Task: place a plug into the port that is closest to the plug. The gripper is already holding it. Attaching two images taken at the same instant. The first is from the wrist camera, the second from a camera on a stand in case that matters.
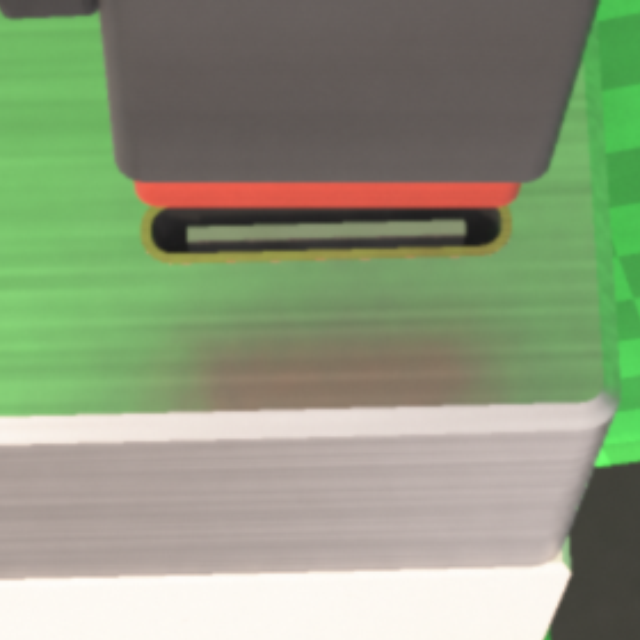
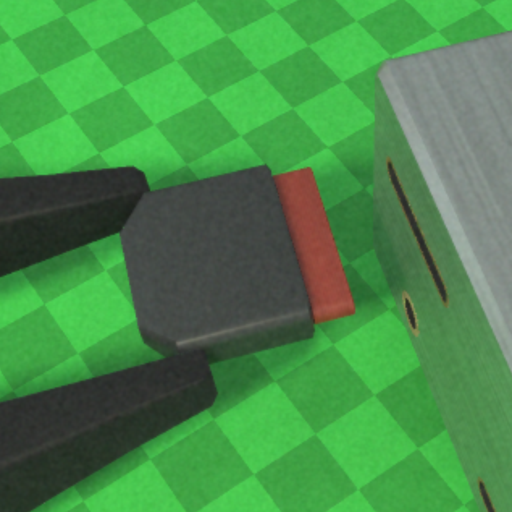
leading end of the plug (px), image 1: (327, 184)
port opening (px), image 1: (326, 226)
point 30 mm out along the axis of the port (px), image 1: (326, 47)
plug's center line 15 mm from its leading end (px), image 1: (337, 81)
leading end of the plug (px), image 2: (332, 237)
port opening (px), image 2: (416, 229)
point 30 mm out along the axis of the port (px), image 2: (266, 270)
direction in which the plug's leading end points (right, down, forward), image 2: [0.96, -0.25, 0.14]
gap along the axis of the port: 16.9 mm
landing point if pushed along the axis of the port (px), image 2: (417, 215)
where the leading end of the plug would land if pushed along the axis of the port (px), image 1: (327, 272)

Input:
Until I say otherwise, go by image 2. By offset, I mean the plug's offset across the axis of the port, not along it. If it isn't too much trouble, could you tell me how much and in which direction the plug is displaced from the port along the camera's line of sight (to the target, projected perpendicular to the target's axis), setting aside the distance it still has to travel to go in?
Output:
4.0 mm toward the camera

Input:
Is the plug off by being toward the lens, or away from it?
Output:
Toward the lens, 4.0 mm.

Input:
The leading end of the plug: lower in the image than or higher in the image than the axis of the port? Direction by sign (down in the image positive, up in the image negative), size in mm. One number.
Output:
-2.7

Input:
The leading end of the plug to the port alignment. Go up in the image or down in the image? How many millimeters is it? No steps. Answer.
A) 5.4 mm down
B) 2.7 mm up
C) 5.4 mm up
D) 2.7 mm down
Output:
D

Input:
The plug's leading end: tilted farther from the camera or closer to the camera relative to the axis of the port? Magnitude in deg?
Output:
3.5 deg closer

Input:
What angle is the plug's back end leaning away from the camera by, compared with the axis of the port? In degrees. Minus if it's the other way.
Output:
3.5
